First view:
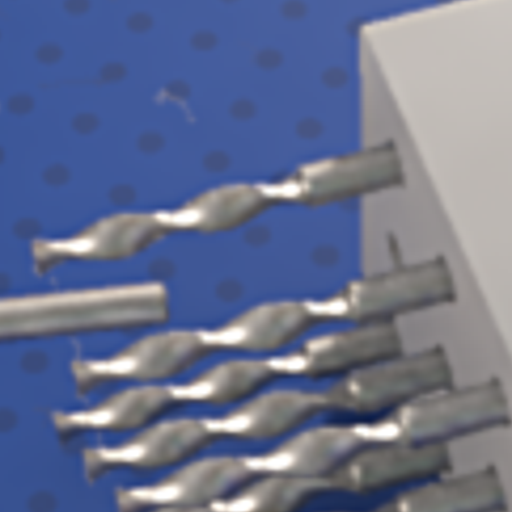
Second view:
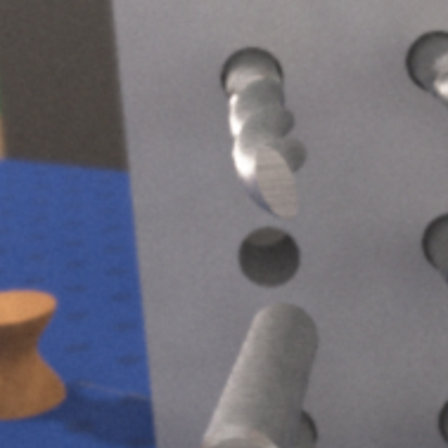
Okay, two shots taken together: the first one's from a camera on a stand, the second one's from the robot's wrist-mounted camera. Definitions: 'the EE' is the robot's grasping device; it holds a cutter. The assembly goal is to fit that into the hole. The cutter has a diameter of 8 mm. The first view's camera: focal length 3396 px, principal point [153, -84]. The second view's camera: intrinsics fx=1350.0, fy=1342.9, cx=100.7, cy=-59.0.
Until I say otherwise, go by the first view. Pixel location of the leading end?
[166, 303]
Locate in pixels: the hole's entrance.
[395, 253]
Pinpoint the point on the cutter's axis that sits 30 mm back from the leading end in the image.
[6, 320]
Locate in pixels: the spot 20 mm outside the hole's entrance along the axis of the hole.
[295, 280]
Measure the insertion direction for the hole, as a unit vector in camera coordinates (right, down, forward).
[0.96, -0.24, 0.15]
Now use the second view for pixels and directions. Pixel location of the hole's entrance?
[269, 257]
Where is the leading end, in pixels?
[285, 334]
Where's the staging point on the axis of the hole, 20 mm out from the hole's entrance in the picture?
[276, 298]
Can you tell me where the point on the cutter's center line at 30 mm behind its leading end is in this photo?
[254, 426]
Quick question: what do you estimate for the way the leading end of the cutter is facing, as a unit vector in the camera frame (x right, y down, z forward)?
[0.23, -0.02, 0.97]
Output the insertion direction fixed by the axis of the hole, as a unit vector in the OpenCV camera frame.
[0.08, -0.05, 1.00]
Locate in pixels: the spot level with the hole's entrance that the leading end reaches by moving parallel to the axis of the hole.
[267, 232]
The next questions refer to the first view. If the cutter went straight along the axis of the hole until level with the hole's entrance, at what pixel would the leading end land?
[395, 241]
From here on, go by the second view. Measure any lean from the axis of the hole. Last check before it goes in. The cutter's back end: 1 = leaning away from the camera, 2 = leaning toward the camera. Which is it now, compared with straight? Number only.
2
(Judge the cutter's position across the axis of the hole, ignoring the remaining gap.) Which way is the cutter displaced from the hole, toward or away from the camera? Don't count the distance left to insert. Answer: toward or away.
toward
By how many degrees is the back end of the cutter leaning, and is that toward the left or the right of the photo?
9°, toward the left.
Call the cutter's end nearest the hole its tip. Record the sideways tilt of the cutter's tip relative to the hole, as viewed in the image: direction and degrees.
Right, 9°
